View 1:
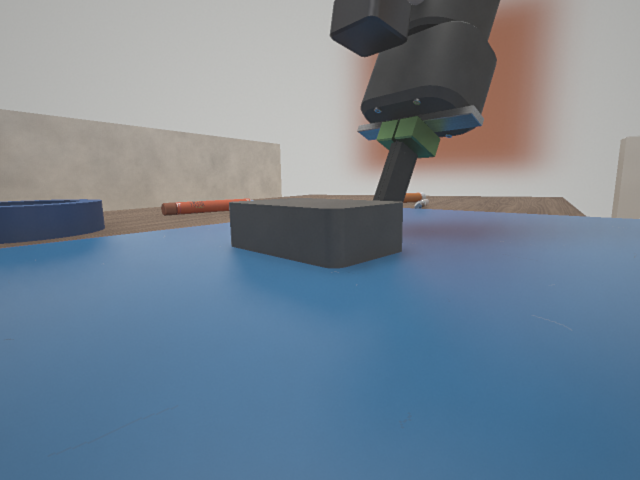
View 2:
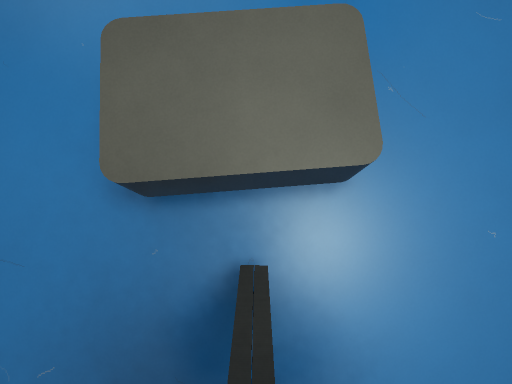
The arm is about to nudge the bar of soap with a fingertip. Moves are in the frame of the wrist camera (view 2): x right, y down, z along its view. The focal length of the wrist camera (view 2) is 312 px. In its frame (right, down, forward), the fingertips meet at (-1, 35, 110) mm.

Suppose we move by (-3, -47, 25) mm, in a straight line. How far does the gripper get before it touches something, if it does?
About 6 mm

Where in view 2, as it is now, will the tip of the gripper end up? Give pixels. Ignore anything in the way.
(247, 163)

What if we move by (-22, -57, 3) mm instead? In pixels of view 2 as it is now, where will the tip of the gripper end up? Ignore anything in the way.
(192, 130)

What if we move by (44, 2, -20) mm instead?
(405, 319)

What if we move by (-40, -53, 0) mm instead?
(139, 141)
